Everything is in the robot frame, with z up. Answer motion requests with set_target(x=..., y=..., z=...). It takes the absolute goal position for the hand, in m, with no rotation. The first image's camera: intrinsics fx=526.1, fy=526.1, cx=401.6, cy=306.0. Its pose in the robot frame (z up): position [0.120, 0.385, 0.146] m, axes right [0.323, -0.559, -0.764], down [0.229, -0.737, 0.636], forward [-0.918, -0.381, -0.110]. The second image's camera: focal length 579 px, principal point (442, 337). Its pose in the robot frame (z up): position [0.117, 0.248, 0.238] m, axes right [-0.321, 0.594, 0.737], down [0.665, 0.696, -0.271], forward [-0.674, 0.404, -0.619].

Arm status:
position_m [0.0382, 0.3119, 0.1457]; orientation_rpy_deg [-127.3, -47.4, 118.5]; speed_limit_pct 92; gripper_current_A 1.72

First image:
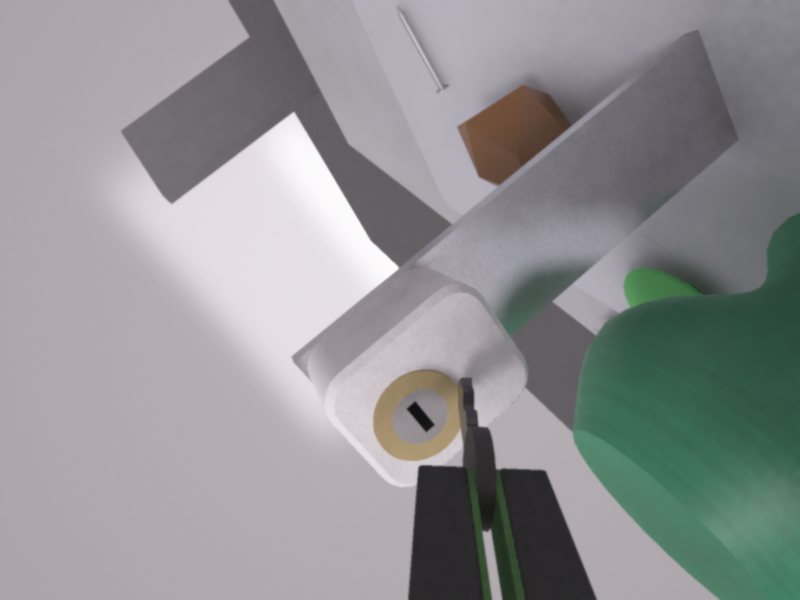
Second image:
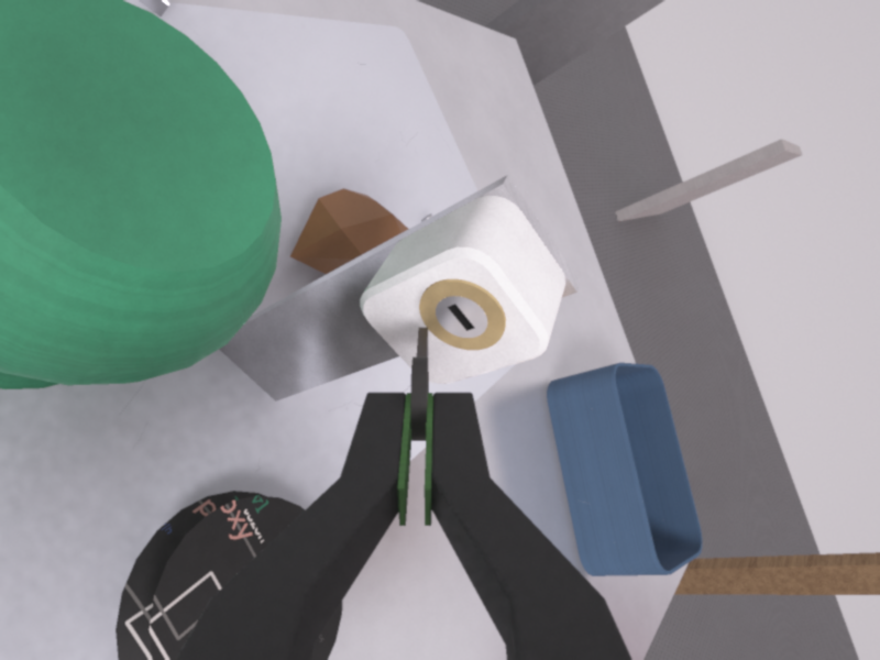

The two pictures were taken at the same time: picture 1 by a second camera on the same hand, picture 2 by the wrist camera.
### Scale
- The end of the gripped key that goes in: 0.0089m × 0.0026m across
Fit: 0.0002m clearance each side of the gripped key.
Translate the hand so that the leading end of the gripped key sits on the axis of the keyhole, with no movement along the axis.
set_target(x=0.0382, y=0.3117, z=0.1592)
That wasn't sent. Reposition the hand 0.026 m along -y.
set_target(x=0.0382, y=0.2859, z=0.1457)
